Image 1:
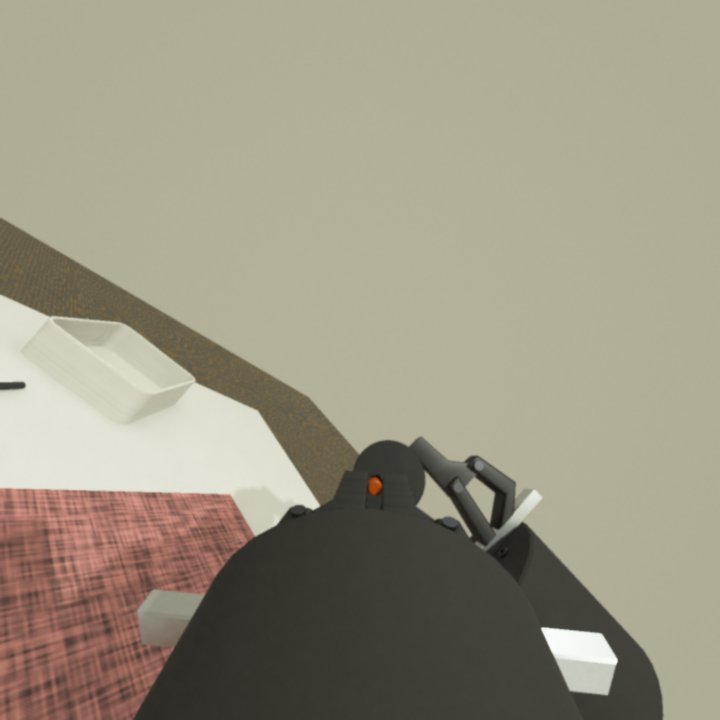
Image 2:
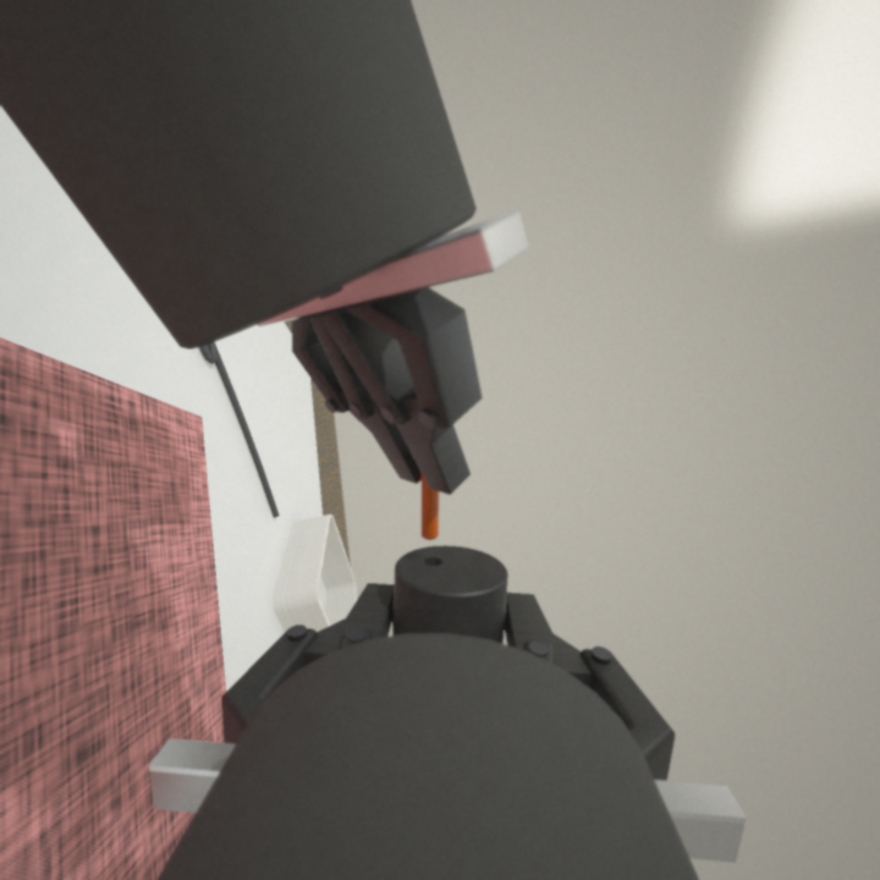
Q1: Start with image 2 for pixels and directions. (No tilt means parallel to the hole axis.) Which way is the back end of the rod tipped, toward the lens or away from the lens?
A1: Toward the lens
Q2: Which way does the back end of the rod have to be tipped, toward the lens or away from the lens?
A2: Away from the lens
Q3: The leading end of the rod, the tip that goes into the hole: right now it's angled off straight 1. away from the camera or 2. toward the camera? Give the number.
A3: 1
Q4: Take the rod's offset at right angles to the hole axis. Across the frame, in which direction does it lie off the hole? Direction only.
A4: left
